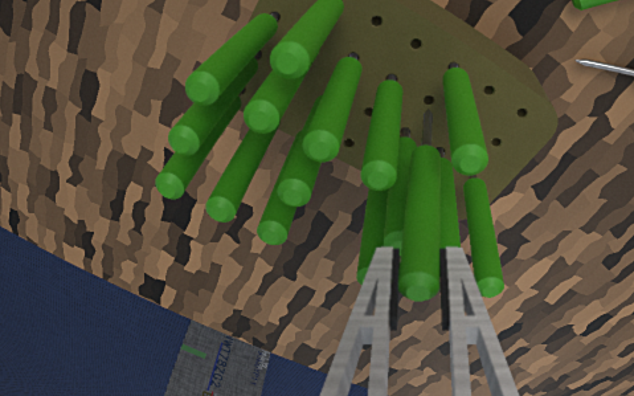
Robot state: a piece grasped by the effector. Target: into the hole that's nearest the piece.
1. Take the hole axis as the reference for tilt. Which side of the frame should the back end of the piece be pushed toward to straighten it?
Right
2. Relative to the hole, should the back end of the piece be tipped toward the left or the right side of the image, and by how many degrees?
Toward the right side, 2 degrees
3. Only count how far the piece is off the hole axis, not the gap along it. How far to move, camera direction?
1.0 mm toward the camera.
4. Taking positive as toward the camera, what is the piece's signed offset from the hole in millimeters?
-1.0 mm
